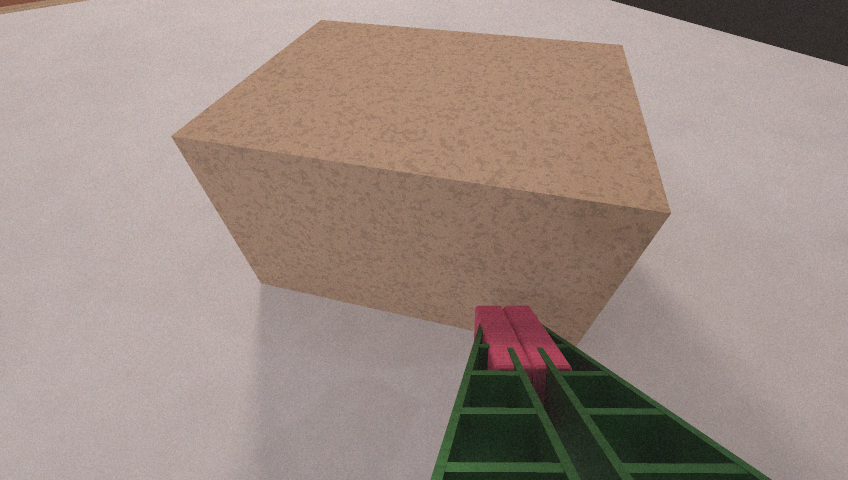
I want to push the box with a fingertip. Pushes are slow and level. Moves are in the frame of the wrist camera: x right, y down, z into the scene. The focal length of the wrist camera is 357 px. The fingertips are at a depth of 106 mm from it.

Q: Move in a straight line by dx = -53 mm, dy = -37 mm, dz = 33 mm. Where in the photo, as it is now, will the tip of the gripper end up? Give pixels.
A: (347, 217)

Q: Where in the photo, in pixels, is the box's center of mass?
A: (433, 169)

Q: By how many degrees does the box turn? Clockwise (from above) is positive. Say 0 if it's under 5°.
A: 15

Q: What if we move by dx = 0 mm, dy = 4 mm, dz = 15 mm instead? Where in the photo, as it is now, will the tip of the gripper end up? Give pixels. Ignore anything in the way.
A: (491, 336)

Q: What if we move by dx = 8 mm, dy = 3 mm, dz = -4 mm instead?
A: (533, 351)

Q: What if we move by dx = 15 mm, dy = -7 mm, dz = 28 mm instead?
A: (524, 296)
